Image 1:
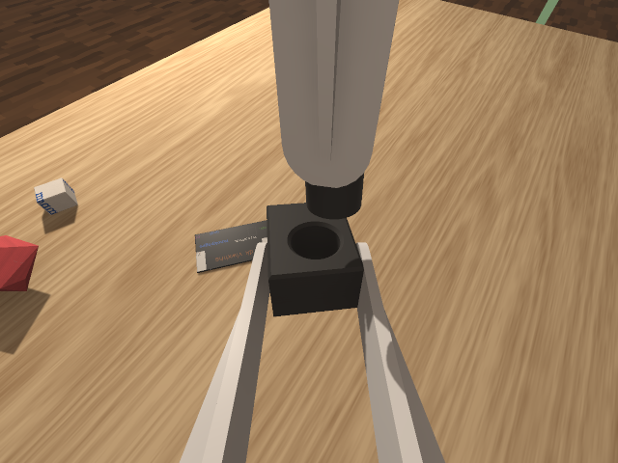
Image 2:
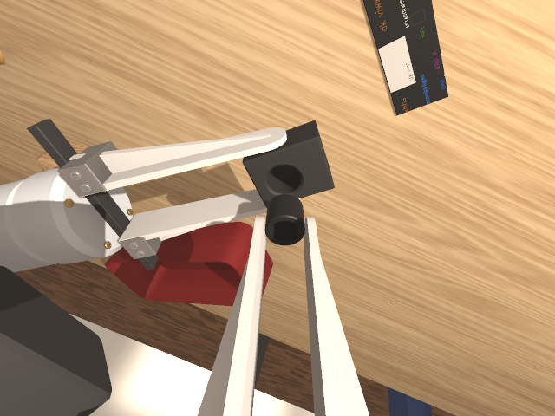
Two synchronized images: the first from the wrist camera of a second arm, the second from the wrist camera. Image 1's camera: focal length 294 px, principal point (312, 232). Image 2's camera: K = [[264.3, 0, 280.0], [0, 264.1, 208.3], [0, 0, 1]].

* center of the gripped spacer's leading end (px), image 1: (333, 202)
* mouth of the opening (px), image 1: (315, 239)
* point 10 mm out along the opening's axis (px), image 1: (315, 218)
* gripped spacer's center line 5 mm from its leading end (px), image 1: (333, 190)
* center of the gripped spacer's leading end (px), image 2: (285, 209)
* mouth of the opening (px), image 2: (283, 181)
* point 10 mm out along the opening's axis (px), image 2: (283, 191)
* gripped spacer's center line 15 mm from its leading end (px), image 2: (285, 228)
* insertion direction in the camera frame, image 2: [0.02, -0.62, 0.78]
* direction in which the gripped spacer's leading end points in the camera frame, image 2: [0.01, -0.59, 0.81]
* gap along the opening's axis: 17.3 mm
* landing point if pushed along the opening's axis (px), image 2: (285, 190)
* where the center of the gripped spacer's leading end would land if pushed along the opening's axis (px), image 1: (331, 240)
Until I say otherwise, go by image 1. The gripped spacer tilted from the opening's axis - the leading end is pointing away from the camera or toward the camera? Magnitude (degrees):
toward, 1 deg
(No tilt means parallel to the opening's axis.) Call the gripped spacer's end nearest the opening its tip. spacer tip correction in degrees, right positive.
-2
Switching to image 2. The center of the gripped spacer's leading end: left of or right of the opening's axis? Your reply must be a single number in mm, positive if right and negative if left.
+0.8
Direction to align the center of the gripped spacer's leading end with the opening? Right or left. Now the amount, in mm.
left, 0.8 mm
